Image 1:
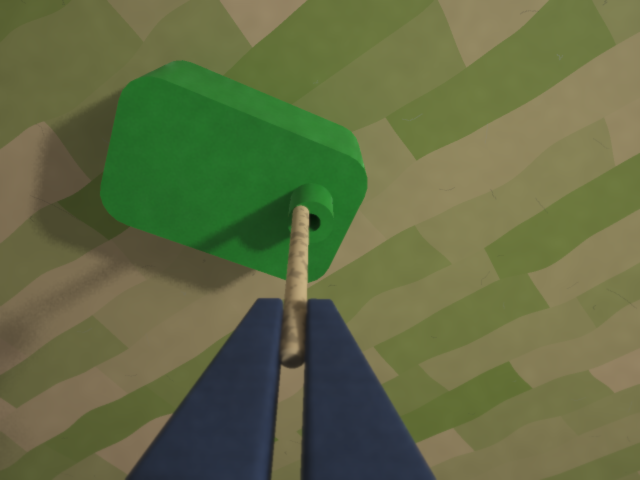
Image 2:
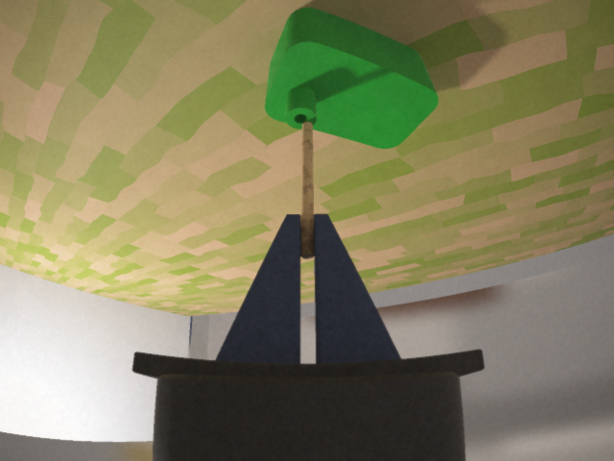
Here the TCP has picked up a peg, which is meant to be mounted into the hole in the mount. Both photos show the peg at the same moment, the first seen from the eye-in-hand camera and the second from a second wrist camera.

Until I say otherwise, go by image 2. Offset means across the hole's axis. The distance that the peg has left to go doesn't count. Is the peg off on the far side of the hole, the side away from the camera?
Yes
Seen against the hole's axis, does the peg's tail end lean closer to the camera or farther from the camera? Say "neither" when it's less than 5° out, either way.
neither
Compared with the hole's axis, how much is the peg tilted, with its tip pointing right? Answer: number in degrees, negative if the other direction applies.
0
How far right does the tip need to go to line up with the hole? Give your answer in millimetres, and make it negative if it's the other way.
-2.7
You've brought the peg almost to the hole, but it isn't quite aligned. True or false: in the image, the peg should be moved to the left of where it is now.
True
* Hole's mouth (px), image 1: (310,222)
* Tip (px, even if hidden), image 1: (300,212)
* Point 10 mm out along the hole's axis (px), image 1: (310,240)
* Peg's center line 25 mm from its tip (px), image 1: (298,259)
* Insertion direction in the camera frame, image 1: [0.00, -0.47, 0.88]
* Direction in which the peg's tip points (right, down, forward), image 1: [-0.01, -0.47, 0.88]
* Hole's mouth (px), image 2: (300,118)
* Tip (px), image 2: (307,124)
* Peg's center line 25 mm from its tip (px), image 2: (307,174)
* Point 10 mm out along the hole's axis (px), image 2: (300,137)
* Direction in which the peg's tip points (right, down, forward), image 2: [0.00, -0.91, 0.41]
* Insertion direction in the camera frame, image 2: [-0.01, -0.91, 0.41]
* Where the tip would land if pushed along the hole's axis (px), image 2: (307,124)
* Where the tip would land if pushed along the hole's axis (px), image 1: (301,211)
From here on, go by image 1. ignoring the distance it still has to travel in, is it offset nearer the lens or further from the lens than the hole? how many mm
nearer the lens, 3.1 mm
